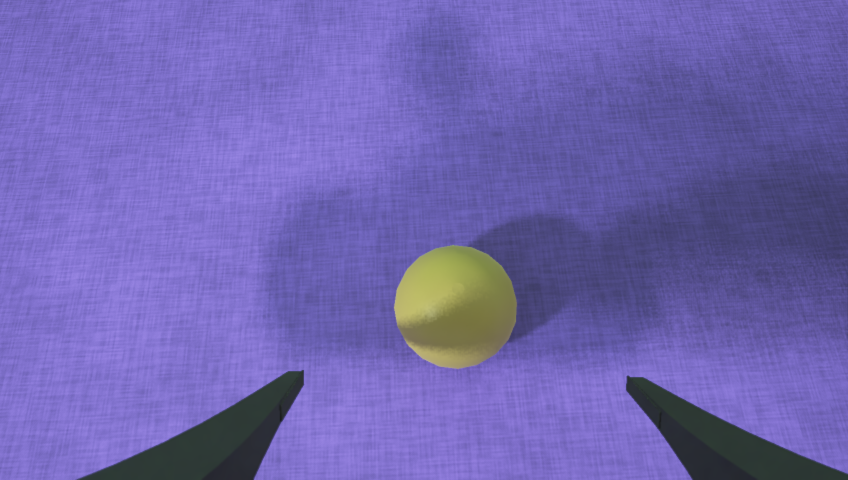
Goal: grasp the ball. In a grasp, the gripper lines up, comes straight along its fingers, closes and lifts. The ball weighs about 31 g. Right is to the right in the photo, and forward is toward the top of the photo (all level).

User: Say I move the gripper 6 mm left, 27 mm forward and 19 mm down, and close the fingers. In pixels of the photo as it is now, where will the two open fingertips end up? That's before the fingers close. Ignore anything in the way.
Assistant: (304, 310) and (581, 314)

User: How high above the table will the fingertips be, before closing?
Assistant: 28 mm

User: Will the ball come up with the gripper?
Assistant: Yes.

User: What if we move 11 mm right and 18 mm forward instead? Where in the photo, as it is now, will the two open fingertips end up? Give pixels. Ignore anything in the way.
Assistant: (341, 320) and (652, 325)

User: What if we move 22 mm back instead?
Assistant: (298, 451) and (636, 458)

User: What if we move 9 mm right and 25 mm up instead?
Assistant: (315, 364) and (688, 371)

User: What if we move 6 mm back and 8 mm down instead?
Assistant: (307, 398) and (620, 404)

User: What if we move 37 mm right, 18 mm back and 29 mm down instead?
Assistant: (419, 439) and (710, 445)

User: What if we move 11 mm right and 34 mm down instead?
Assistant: (351, 389) and (624, 394)

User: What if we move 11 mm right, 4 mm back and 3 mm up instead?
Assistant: (337, 388) and (668, 394)
